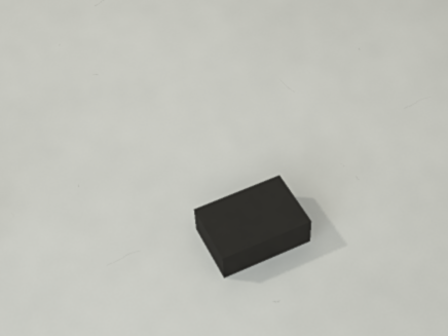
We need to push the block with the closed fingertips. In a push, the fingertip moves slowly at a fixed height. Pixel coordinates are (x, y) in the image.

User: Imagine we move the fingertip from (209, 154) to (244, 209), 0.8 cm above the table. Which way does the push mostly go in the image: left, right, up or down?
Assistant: down

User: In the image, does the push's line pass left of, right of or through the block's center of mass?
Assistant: Through it

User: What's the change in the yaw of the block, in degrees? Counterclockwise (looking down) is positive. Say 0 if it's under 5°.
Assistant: 0
